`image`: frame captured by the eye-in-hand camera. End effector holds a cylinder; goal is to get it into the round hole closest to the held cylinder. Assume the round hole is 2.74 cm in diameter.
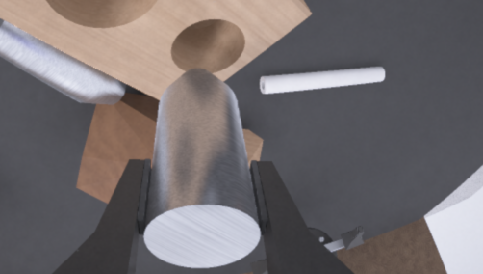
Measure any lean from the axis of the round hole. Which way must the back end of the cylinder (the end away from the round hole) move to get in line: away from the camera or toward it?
Away from the camera
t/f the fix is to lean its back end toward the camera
false
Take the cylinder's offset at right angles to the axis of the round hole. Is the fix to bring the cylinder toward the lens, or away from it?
Toward the lens, 6.7 mm.
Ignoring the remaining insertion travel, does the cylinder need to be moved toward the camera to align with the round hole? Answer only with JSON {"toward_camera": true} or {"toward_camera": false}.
{"toward_camera": true}
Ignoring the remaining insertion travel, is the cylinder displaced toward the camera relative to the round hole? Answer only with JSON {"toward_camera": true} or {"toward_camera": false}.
{"toward_camera": false}
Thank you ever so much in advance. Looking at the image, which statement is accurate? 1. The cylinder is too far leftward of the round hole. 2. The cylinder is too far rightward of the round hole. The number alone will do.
1
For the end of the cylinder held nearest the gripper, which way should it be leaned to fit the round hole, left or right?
right
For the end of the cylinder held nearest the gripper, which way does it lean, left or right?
left
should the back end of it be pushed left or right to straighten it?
right
